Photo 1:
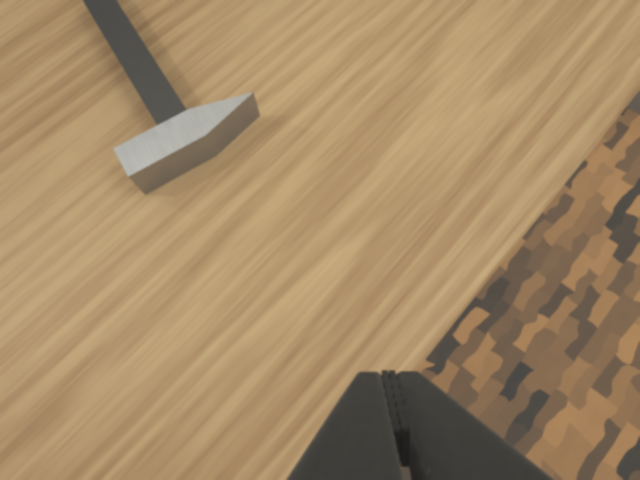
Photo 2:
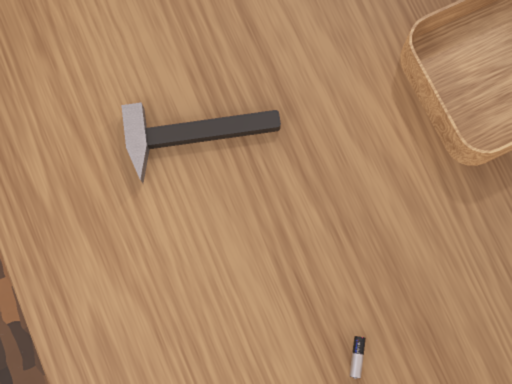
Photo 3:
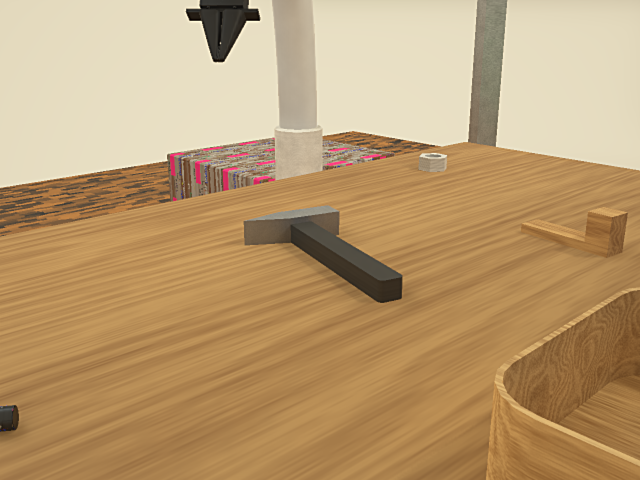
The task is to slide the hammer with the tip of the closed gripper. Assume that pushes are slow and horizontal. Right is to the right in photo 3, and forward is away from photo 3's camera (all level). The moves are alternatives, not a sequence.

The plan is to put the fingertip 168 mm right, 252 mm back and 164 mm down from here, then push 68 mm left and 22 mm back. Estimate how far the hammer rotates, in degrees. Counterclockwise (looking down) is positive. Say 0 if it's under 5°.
-43

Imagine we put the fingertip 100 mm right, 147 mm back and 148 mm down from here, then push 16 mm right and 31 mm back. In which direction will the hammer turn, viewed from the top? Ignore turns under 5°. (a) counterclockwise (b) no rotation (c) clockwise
c

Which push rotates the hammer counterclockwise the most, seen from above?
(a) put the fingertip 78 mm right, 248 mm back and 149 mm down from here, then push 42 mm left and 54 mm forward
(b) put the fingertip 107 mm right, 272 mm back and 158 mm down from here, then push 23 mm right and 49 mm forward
(b)

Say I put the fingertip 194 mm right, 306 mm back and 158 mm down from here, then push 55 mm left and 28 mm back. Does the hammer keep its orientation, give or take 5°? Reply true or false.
false

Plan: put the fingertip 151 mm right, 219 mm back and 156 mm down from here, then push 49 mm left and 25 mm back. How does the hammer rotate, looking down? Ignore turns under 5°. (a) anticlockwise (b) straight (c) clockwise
c

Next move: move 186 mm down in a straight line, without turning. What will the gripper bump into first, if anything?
The table
